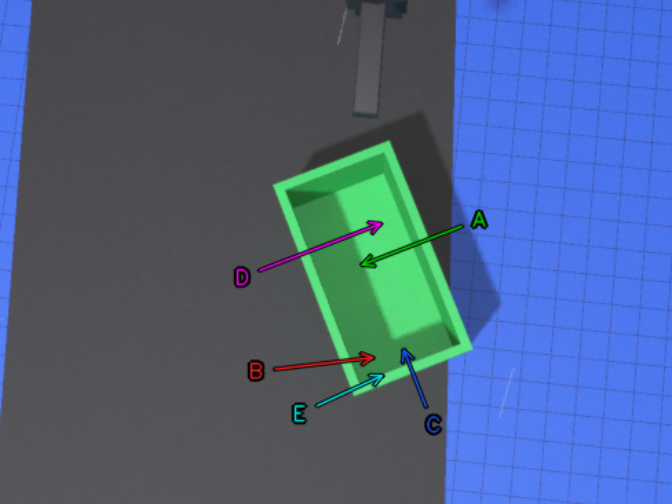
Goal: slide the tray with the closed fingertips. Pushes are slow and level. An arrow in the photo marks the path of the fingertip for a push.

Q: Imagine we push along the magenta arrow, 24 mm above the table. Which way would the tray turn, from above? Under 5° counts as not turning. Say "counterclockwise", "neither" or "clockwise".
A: clockwise
